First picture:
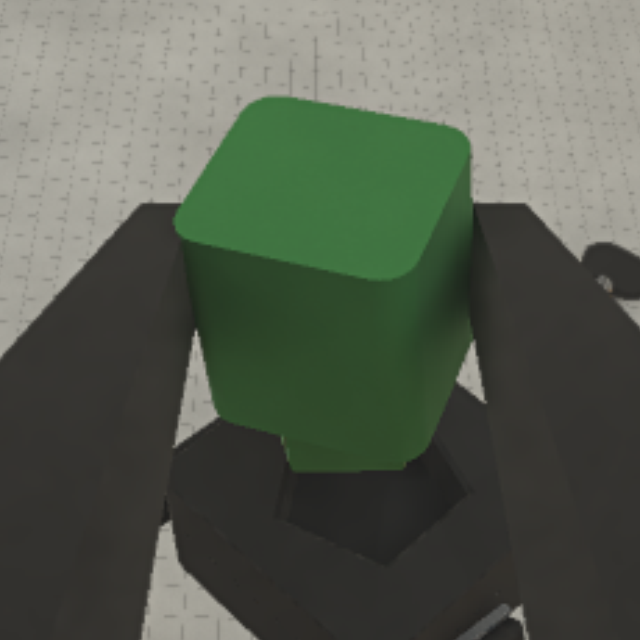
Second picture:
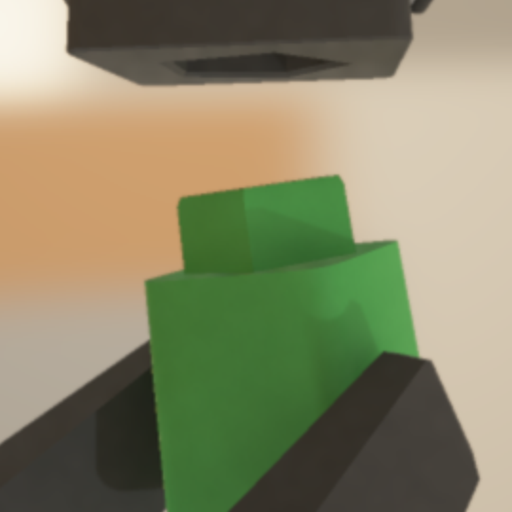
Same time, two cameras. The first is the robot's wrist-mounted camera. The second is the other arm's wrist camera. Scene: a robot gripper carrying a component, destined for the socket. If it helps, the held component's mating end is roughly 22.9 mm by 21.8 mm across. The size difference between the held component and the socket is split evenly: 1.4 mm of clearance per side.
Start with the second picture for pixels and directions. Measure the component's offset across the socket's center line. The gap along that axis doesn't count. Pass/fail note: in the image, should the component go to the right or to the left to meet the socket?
To the left
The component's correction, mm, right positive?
-1.2 mm
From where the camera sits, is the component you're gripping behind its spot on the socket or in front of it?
In front
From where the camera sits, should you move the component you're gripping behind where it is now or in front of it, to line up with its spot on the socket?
Behind
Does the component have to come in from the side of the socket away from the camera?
No
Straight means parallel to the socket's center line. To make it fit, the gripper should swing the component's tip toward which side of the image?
Right
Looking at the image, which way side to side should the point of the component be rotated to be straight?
Right
